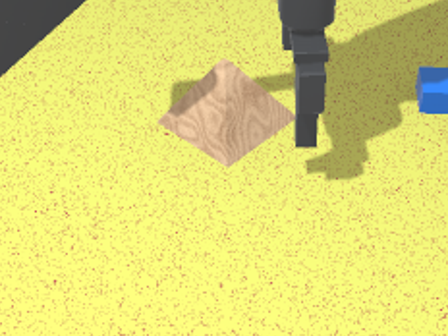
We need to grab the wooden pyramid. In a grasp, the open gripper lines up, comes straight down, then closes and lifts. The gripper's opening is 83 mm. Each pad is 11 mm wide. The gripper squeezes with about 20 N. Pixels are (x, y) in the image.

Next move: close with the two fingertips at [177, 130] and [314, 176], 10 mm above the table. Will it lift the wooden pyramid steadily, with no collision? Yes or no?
No
